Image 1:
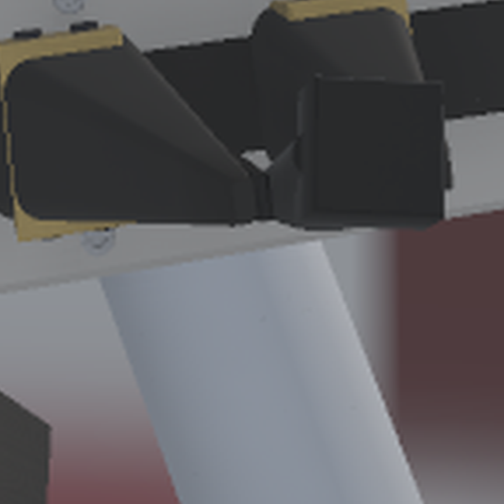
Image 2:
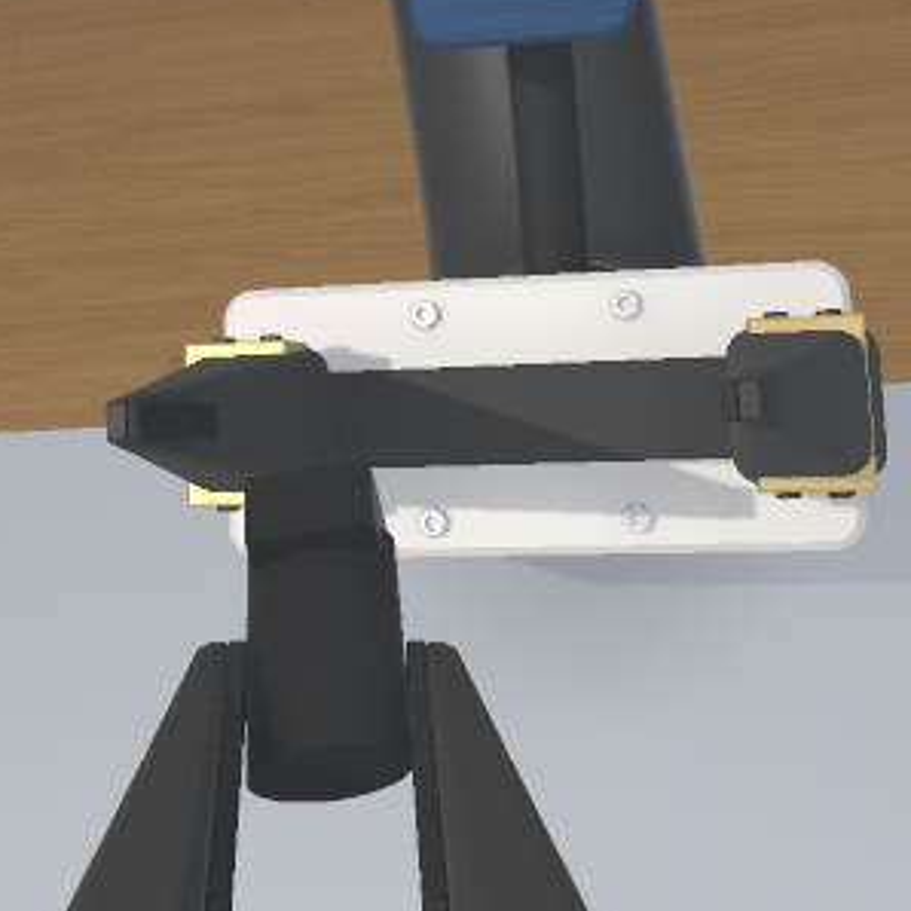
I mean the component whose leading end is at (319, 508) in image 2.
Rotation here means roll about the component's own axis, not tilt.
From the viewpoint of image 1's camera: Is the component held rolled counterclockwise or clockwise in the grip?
clockwise
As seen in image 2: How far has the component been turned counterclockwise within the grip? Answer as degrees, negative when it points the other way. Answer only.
11
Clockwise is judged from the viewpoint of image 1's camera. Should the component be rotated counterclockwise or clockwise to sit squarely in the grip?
counterclockwise
